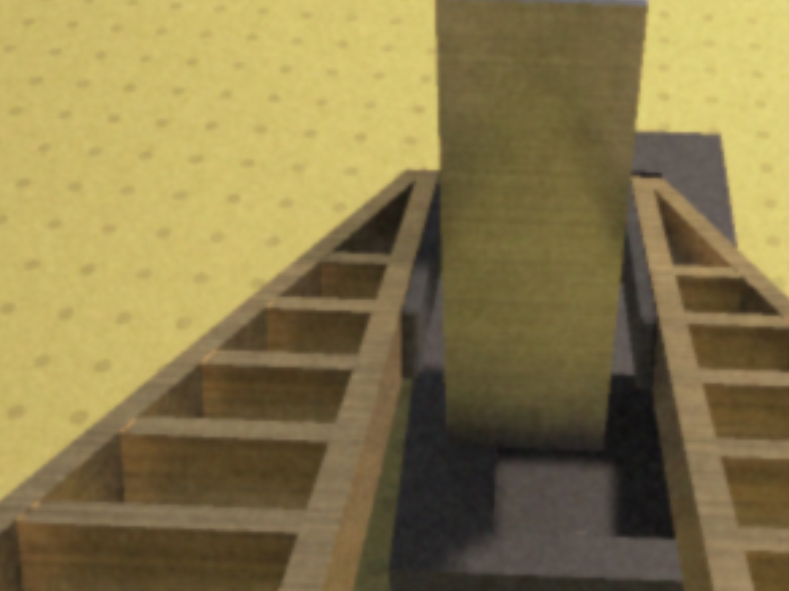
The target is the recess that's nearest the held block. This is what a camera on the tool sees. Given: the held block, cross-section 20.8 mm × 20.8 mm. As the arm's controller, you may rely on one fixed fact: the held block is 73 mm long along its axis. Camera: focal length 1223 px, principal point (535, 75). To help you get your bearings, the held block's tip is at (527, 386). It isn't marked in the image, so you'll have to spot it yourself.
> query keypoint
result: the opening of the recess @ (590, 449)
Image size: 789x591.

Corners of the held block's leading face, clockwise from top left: (461, 329), (597, 334), (599, 450), (450, 444)
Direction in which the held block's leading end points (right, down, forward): [-0.03, 0.79, 0.61]
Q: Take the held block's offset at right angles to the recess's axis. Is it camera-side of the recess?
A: No.
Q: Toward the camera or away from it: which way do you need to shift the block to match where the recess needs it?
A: Toward
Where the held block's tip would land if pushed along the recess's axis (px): (526, 414)
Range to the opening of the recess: 17.9 cm
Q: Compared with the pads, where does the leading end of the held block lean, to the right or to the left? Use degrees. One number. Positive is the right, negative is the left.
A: 0
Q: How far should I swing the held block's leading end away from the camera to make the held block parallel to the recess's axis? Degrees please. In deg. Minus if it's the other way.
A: 0
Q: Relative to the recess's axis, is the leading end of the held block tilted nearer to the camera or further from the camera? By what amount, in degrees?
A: 0°
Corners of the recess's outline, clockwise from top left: (499, 369), (678, 376), (692, 540), (489, 532)
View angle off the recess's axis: 35°
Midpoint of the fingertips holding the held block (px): (534, 200)
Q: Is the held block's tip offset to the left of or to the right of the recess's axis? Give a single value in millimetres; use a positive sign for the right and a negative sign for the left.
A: -9.4
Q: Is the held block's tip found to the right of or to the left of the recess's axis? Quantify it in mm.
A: Left, 9.4 mm
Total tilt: 0°
